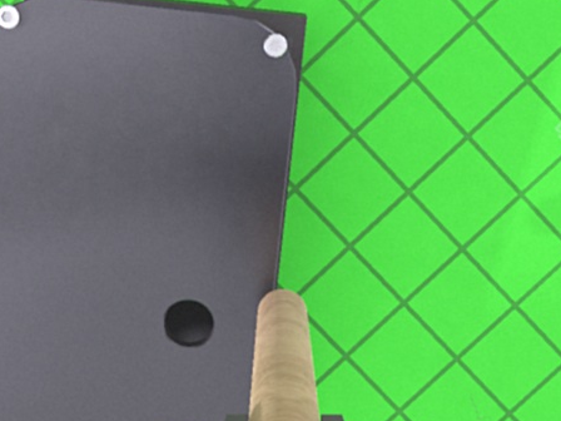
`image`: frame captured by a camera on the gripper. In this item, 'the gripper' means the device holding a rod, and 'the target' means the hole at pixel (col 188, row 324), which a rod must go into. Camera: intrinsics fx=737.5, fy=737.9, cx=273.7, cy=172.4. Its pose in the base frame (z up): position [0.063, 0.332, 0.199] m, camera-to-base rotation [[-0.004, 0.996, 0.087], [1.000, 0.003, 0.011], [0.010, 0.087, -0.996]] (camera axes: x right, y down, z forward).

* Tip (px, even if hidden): (282, 310)
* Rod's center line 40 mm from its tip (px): (283, 387)
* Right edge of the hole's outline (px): (213, 327)
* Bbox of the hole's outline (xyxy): [163, 300, 213, 347]
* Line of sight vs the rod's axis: 18.5°
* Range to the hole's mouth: 17.2 cm
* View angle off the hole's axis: 23.2°
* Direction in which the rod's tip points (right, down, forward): [0.01, -0.14, 0.99]
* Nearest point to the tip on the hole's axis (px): (187, 329)
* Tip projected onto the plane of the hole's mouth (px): (282, 305)
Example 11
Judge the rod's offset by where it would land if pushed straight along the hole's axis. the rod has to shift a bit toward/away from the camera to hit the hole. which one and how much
away, 7 mm
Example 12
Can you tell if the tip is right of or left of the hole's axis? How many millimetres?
Right, 20 mm
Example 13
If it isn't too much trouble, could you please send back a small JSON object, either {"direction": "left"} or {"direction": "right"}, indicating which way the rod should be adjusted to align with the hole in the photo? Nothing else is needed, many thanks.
{"direction": "left"}
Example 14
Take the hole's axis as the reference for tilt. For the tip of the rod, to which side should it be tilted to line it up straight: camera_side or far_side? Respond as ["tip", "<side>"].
["tip", "camera_side"]
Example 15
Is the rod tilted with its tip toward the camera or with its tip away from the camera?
It's tilted 2.8° with its tip away from the camera.
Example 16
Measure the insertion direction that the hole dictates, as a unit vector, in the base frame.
[-0.10, 0.01, -0.99]
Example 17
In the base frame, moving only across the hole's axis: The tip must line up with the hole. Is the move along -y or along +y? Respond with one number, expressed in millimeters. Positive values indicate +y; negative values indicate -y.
-21
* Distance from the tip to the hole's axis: 22 mm
